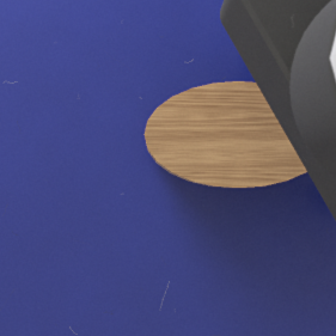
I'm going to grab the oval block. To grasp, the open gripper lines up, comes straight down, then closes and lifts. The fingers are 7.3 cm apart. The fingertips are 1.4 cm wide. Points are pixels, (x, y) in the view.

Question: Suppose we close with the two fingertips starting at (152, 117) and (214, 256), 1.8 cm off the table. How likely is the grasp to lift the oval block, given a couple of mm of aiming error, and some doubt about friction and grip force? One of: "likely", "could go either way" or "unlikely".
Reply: unlikely
